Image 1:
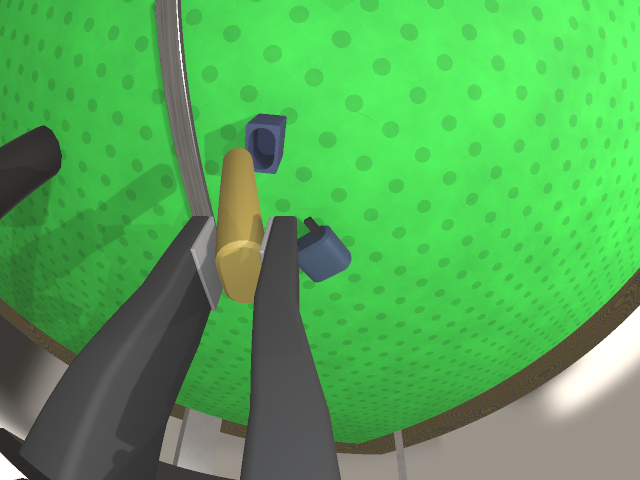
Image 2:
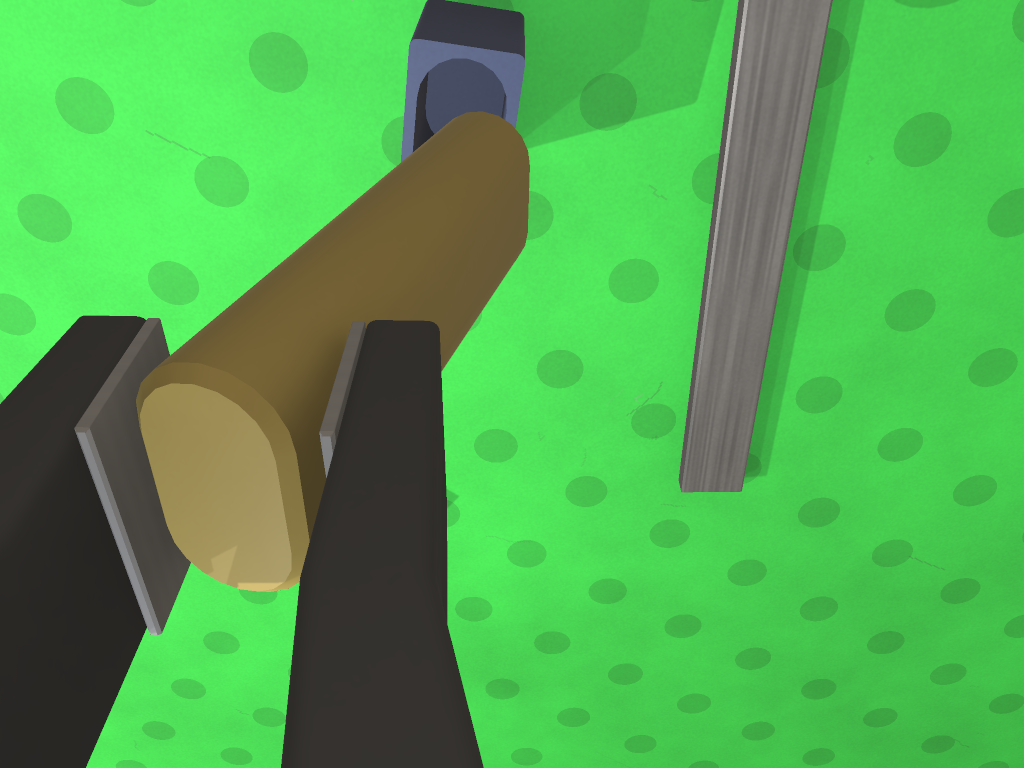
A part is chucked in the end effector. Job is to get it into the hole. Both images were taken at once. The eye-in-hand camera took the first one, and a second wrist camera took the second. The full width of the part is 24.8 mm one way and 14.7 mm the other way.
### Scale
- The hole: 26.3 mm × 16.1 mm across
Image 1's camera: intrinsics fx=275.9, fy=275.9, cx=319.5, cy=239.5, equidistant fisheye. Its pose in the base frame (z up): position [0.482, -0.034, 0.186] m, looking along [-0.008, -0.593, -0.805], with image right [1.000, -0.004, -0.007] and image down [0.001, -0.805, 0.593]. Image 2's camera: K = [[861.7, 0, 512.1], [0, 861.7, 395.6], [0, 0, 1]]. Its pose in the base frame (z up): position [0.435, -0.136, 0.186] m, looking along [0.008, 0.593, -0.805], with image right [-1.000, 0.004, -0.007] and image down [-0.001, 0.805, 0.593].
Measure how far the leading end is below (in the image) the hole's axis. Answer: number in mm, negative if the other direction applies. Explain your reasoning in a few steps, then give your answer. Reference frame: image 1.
Leading end at [239, 170], hole at [261, 149]
Gap along the axis ≈ 29.6 mm
Pushed straight in, it lands at [252, 151]
Its miss has a component of 2.1 px down in the image
Scale that way ≈ 1.59 px/mm
Offset = 2.1 / 1.59 = 1.3 mm
Answer: 1.3
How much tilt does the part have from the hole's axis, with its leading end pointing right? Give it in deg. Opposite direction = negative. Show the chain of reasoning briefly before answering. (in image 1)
Leading end at [239, 170]
50 mm back along its center line: [241, 227]
If it were straight, that would be at [203, 225]
The difference has a component of 35.7 px right
At about 2.65 px/mm, that's 35.7 / 2.65 = 13.5 mm
Its tail end leans asin(13.5 / 50) = 16° that way, so its leading end points left
Answer: -16
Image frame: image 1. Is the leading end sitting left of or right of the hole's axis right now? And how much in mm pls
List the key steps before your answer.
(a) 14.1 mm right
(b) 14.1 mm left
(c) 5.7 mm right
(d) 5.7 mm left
Leading end at [239, 170], hole at [261, 149]
Gap along the axis ≈ 29.6 mm
Pushed straight in, it lands at [252, 151]
Its miss has a component of 9.4 px left
Scale that way ≈ 1.64 px/mm
Offset = 9.4 / 1.64 = 5.7 mm
Answer: d
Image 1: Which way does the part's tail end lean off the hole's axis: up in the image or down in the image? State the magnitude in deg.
3 degrees down
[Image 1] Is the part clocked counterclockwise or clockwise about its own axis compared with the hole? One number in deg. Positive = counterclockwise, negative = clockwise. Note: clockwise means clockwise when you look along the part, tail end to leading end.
7
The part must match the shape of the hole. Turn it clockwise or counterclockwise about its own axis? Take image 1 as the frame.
clockwise
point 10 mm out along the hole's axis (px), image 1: [257, 154]
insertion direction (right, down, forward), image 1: [0.01, -0.59, 0.81]
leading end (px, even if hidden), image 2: [484, 191]
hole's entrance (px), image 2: [458, 132]
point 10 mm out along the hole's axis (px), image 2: [455, 152]
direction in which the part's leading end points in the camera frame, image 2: [0.28, -0.53, 0.80]
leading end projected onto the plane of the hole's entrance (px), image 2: [490, 125]
